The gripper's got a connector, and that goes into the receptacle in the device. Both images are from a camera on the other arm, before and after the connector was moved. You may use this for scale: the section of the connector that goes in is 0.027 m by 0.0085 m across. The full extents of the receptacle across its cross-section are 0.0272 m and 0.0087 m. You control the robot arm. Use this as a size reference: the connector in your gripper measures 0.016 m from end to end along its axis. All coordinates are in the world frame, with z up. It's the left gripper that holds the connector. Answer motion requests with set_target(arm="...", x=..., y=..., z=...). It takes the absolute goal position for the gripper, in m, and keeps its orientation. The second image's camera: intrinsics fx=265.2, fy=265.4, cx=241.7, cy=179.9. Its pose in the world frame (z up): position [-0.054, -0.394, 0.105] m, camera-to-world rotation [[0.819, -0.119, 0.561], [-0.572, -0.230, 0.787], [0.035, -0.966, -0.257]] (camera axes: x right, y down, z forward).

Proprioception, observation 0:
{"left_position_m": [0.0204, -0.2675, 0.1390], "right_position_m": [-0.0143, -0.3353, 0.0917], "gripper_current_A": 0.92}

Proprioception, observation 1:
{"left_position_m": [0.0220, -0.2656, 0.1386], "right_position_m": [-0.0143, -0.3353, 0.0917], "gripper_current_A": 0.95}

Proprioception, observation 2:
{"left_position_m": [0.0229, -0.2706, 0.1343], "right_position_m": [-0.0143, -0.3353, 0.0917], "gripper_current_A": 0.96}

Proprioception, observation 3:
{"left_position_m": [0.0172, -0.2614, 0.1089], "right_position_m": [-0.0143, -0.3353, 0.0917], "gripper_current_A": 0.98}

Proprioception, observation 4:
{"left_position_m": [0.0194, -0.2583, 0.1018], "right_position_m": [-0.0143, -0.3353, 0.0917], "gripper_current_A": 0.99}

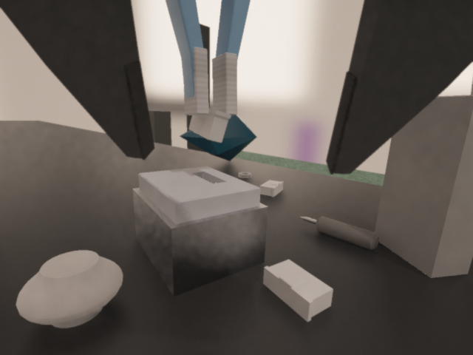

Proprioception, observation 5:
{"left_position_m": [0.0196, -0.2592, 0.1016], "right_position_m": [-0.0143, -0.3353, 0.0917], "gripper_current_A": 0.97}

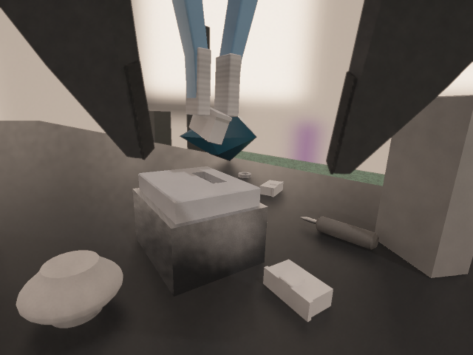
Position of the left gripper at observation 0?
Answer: [0.0204, -0.2675, 0.1390]
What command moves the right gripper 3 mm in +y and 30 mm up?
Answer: set_target(arm="right", x=-0.0143, y=-0.3323, z=0.1217)
